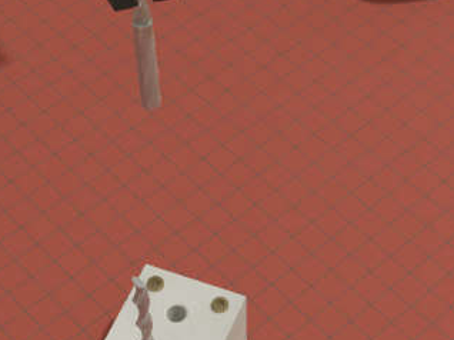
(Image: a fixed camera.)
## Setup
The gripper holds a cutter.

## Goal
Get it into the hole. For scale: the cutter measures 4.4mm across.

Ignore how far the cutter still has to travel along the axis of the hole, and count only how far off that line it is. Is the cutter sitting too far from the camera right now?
Yes
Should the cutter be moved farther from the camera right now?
No
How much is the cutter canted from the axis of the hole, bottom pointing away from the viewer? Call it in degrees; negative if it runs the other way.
-7
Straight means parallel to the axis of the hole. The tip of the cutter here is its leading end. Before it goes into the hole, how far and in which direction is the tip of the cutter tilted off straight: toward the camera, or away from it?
7° toward the camera
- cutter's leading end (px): [151, 104]
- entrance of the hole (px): [176, 312]
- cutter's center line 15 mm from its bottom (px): [145, 52]
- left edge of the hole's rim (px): [166, 313]
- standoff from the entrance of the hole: 85.7 mm
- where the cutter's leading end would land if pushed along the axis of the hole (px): [171, 310]
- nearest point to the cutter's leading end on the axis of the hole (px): [156, 106]
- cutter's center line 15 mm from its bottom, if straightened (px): [146, 58]
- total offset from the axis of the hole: 1.4 mm
